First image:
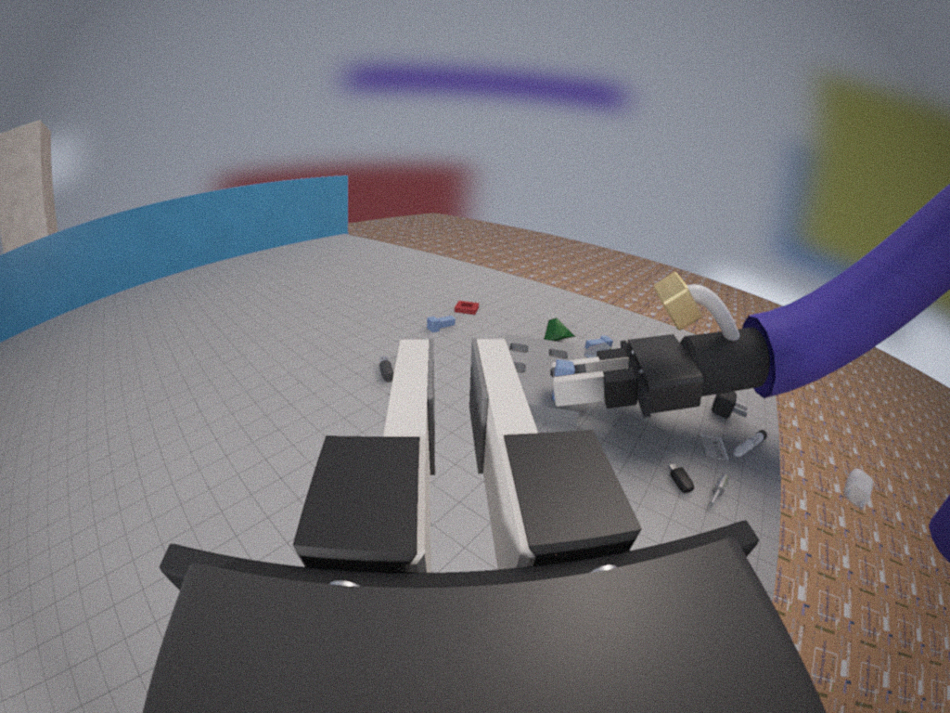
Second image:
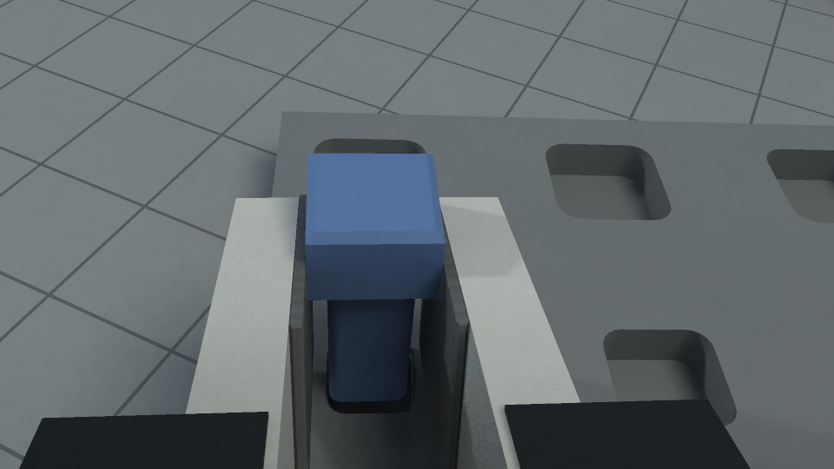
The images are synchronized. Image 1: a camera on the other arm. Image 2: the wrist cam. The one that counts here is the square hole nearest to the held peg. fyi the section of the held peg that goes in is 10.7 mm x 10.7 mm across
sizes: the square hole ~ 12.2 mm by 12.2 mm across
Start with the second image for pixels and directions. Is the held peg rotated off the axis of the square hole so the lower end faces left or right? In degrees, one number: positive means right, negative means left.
0

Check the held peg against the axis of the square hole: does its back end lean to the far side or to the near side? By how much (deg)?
0°
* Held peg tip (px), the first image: (558, 398)
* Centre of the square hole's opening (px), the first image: (558, 397)
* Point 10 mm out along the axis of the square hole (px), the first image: (560, 388)
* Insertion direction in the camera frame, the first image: [-0.07, 0.88, 0.47]
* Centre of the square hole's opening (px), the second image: (371, 375)
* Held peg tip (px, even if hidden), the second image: (366, 371)
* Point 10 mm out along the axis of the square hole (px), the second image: (373, 331)
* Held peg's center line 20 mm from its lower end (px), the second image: (370, 276)
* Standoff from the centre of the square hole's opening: 0 mm
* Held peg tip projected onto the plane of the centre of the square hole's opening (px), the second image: (366, 371)
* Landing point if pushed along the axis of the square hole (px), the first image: (558, 398)

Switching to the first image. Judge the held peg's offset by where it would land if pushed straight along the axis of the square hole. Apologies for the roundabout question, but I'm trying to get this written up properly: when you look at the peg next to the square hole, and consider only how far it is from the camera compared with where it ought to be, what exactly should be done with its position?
Move it farther from the camera
